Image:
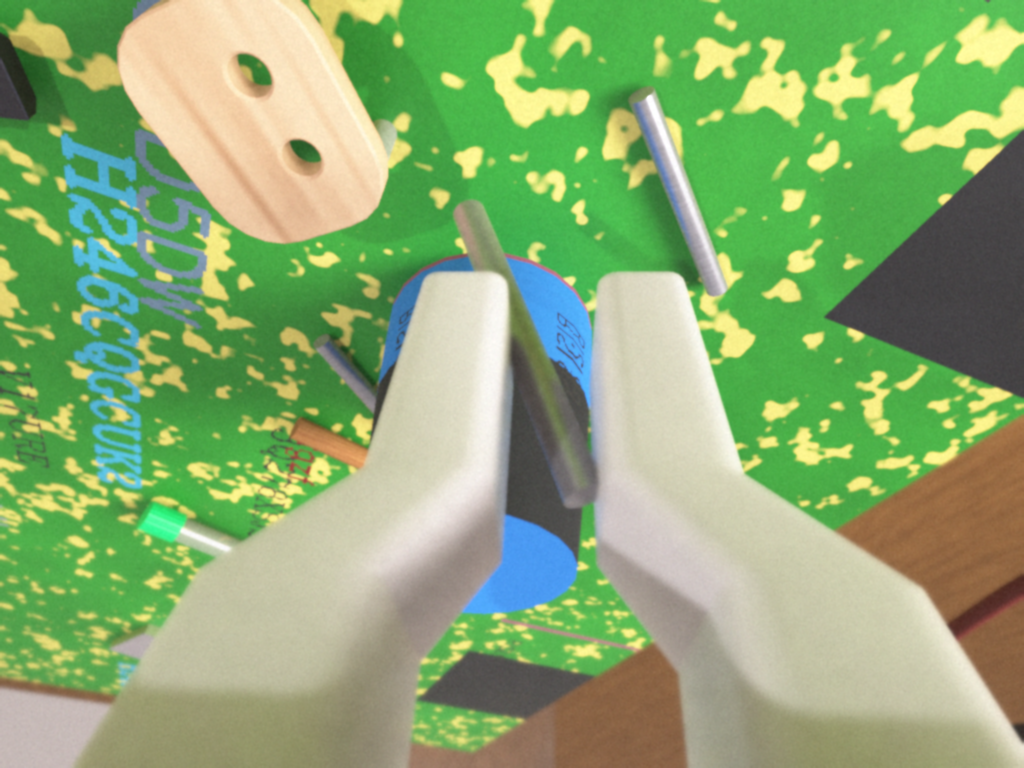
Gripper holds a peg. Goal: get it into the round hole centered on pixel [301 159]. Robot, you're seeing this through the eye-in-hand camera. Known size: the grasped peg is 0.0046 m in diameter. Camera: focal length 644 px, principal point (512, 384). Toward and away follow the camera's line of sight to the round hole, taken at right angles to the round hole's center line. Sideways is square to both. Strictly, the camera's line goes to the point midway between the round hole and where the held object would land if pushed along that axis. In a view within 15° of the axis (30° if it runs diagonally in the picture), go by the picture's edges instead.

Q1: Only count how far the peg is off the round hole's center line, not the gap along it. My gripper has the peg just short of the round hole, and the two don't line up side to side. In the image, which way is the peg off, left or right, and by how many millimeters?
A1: Right, 25 mm
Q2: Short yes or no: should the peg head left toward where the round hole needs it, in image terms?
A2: Yes
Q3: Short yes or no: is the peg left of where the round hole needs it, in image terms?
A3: No
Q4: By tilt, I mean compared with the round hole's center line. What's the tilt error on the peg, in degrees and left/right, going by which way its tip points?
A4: 21° left
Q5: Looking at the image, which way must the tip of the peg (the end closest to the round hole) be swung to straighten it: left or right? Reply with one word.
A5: right
